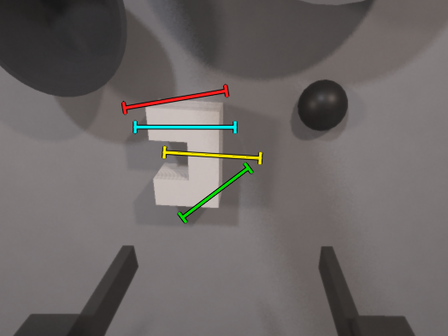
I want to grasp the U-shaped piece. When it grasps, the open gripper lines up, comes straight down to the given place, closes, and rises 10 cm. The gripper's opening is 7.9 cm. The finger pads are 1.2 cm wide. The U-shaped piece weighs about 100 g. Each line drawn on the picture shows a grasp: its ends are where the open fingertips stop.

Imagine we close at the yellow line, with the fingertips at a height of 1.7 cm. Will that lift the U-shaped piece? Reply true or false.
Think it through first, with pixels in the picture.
Open fingertips: [164, 152] and [260, 158]
Way in: clear.
The fingers overlap it by 1.8 cm from their tips.
Width at the pads: 2.3 cm
Once gripped, the pads press on it head-on.
Weight: about 100 g
Center of mass: [193, 154], 1.1 cm horizontally from the middle of where it's gripped
The pads can hold that.
Answer: true
